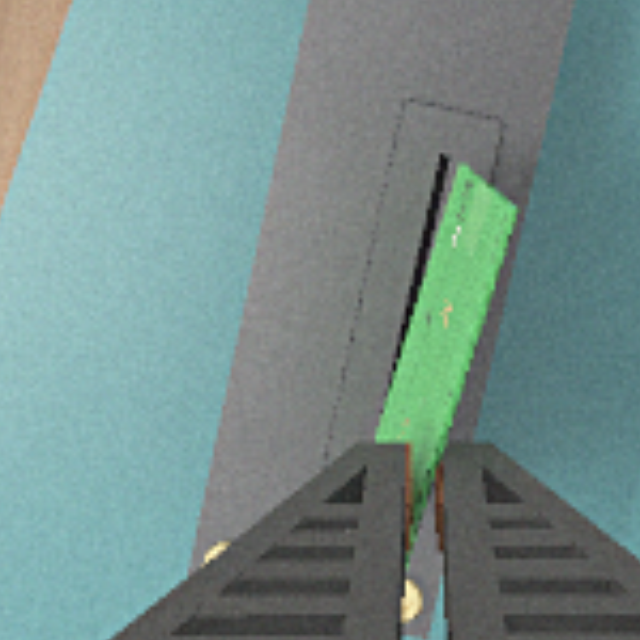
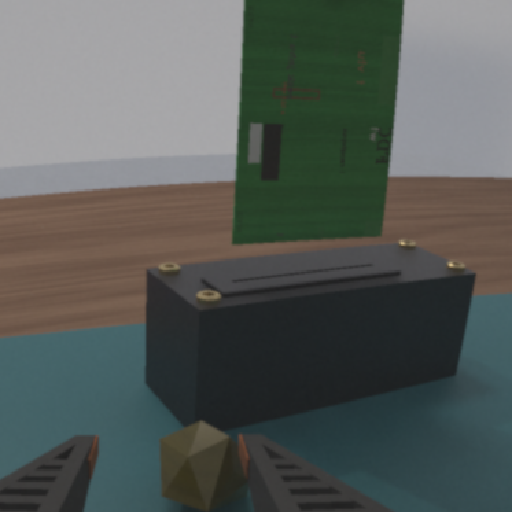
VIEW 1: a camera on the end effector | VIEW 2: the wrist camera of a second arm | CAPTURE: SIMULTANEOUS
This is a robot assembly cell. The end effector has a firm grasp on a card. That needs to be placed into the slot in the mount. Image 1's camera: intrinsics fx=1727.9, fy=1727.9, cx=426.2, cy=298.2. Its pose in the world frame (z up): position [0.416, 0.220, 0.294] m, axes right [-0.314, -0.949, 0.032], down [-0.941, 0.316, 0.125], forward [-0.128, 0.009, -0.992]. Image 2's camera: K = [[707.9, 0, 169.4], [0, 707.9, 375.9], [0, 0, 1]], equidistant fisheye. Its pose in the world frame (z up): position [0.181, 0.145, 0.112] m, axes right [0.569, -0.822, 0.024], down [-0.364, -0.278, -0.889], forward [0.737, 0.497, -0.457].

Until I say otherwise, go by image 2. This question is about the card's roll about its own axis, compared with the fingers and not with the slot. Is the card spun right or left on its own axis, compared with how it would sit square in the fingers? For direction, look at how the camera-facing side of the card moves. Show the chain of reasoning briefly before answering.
Across its leading end, its midline runs from (236, 244) to (377, 236)
Square in the fingers, that would run from (251, 252) to (361, 230)
So it's rolled about 17° left
Answer: Left

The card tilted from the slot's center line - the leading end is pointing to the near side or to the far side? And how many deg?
0°

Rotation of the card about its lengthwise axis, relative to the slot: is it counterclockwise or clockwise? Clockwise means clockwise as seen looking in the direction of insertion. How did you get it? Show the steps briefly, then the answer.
Across its leading end, its midline runs from (236, 244) to (377, 236)
Matched to the slot, that would run from (239, 246) to (373, 235)
So it's rolled about 4° clockwise
Answer: Clockwise
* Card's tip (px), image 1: (406, 347)
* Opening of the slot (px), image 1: (404, 336)
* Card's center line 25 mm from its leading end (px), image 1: (410, 377)
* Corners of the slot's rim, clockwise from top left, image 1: (438, 159), (449, 161), (371, 510), (361, 508)
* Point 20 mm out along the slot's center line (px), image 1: (407, 358)
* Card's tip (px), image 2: (310, 240)
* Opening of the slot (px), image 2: (307, 272)
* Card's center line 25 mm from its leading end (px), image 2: (317, 161)
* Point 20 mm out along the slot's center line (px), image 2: (313, 210)
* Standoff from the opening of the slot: 10.6 mm
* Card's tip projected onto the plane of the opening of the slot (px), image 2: (307, 272)
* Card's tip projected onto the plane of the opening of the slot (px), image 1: (404, 336)
